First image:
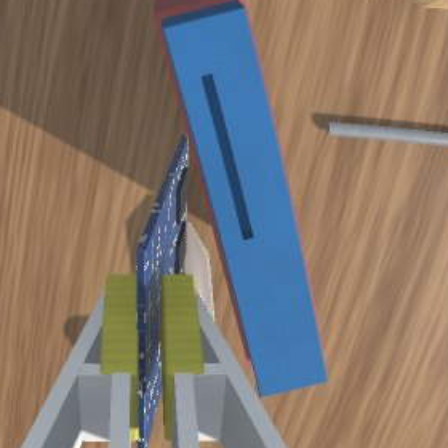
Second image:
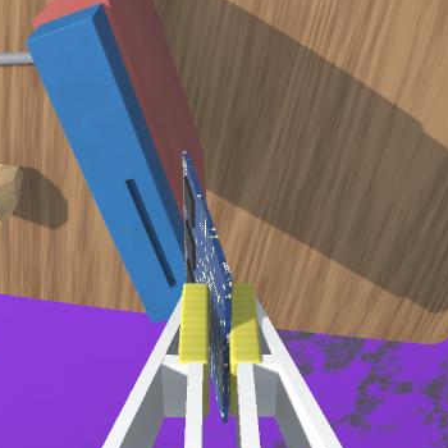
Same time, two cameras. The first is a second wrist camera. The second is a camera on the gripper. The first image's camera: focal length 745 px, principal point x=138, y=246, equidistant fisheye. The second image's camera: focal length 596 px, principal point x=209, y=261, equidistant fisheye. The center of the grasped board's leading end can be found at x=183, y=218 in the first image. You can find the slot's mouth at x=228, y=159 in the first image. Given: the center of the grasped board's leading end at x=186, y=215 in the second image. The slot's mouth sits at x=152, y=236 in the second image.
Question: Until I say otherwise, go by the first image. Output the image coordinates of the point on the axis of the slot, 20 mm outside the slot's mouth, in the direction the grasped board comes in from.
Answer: x=235, y=185
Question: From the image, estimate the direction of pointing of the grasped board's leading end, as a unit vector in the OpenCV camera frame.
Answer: [0.17, -0.43, 0.89]
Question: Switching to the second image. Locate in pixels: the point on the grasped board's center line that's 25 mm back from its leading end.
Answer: x=198, y=260
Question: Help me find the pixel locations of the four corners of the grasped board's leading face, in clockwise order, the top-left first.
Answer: x=182, y=151, x=187, y=150, x=190, y=273, x=185, y=273
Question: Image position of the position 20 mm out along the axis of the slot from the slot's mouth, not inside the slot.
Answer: x=150, y=273
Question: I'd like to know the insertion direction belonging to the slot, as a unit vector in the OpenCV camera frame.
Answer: [-0.03, -0.60, 0.80]
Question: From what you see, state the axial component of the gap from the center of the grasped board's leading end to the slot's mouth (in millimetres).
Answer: 8.2
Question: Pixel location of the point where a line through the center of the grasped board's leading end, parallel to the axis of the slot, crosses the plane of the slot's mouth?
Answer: x=186, y=202
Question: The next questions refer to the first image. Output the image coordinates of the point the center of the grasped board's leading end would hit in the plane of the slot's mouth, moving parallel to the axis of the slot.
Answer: x=183, y=206
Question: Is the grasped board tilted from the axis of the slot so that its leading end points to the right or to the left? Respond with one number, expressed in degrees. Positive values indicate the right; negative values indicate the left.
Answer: 8
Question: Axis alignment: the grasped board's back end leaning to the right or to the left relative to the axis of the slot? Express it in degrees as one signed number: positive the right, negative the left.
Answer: -8
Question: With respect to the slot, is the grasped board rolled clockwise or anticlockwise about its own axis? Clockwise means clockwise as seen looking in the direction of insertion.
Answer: clockwise
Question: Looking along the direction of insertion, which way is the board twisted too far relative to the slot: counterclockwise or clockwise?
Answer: clockwise
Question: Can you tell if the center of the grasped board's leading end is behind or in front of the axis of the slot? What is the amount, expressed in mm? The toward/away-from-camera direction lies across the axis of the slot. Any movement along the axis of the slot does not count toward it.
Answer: 11.0 mm behind
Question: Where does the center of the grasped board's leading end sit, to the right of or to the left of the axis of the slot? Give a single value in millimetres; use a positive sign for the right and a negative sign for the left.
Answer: -13.8
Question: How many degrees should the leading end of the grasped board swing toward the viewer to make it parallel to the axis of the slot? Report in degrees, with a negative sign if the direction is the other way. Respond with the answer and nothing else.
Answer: -1
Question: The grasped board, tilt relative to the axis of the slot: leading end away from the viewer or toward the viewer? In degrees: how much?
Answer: 1° toward
